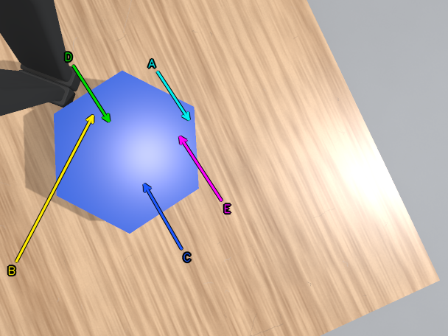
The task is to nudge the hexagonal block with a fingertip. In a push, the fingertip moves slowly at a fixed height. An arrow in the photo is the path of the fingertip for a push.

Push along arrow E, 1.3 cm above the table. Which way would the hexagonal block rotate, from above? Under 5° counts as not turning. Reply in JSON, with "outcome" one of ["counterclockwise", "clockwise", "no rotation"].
{"outcome": "counterclockwise"}
